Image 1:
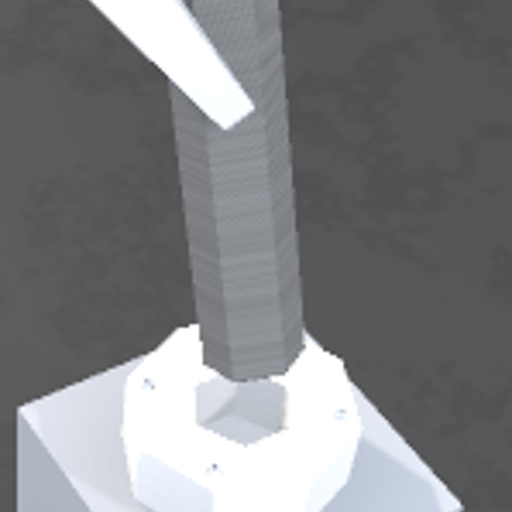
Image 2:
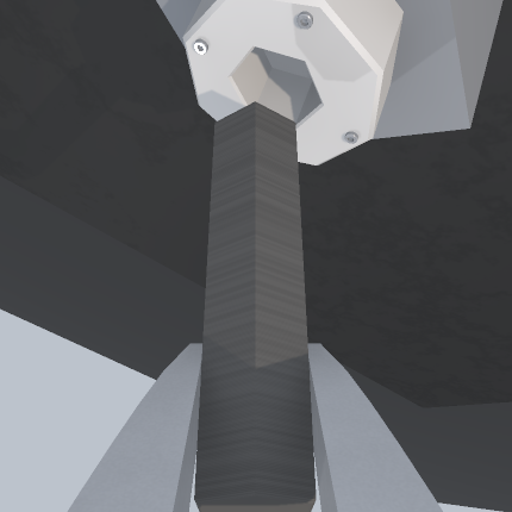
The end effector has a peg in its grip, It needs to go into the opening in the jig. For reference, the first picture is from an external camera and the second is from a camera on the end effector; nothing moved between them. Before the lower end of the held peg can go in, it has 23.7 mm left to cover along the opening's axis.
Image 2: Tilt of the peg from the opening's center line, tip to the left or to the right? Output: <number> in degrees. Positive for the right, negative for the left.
-15
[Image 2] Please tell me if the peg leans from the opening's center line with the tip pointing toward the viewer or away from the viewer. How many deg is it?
away, 15 degrees
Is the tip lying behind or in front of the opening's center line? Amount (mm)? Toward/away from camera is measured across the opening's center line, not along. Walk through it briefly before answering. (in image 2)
Image 2: tip at (255,140), opening at (275,91)
Image 1: tip at (254,359), opening at (242,404)
Let g be the gap along the axis, d the offset away from image 2's camera, and s the offset to the right in image 2
s ≈ 0.0 mm
In image 2 it looks 17.9 mm out along the axis: 0.72 g + 0.69 d = 17.9
In image 1 it looks 1.1 mm across the axis (right is positive): 1.0 d + 0.05 s = 1.1
Solving: g = 23.8 mm, d = 1.1 mm
=> behind, 1.1 mm
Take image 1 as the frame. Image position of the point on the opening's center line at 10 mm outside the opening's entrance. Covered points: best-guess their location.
(246,385)
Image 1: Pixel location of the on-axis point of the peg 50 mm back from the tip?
(240,223)
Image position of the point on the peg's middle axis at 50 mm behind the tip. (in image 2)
(255,244)
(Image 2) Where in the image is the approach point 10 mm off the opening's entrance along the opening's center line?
(267,110)
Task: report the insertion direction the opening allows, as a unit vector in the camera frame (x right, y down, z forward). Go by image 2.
[0.32, -0.90, 0.31]
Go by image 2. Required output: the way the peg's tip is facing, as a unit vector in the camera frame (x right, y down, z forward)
[0.00, -0.88, 0.48]
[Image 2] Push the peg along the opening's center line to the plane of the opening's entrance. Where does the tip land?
(274,93)
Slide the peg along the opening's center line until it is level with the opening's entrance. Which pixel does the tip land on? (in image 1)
(245,404)
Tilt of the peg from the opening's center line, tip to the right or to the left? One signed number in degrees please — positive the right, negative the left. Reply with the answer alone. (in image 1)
+13
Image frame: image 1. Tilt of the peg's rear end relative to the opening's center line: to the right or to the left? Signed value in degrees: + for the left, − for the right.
+13
